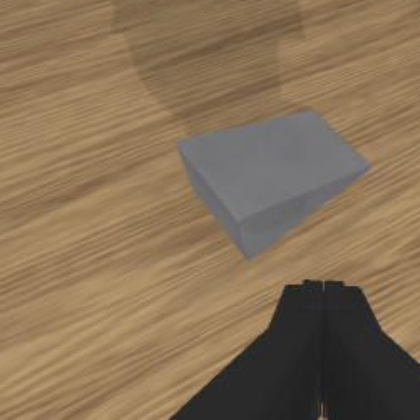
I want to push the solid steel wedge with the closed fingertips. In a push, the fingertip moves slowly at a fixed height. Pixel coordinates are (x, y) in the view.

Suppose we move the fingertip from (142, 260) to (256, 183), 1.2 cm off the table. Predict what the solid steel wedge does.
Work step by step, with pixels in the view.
In the view, it goes mostly right.
The center of mass is at (264, 176).
The push's line passes through the center of mass.
Pushing right, through the center of mass, slides it with almost no turn.
Answer: It slides along with almost no turn.
